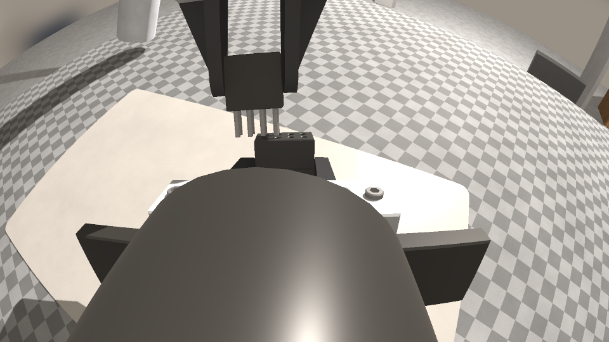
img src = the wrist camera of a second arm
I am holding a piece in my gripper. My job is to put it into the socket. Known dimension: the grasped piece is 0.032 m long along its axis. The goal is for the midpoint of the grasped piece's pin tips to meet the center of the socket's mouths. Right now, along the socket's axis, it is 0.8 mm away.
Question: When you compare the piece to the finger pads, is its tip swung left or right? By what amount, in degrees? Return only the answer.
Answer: right, 1°
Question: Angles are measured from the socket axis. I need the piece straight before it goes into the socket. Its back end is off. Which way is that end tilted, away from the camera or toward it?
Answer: Away from the camera.
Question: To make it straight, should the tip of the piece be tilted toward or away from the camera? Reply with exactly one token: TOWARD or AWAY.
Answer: AWAY
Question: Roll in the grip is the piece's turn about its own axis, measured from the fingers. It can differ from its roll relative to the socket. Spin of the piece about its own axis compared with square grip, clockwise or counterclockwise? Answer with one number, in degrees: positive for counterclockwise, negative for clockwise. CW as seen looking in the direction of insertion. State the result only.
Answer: -7
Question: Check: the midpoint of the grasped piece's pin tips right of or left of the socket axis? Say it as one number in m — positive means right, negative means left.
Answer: -0.0105
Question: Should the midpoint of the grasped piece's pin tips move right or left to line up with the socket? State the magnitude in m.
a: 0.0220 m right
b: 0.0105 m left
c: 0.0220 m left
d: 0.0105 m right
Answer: d
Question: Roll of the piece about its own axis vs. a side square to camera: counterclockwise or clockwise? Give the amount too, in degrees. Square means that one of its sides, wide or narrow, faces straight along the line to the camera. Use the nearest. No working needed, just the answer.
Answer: clockwise, 8°
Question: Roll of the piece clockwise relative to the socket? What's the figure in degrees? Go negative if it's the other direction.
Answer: 2
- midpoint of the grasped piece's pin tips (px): (257, 134)
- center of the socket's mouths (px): (284, 135)
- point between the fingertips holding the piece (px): (254, 93)
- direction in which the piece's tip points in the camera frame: [0.03, 0.95, 0.32]
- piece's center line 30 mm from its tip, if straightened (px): (254, 59)
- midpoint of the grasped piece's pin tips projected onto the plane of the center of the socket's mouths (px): (257, 136)
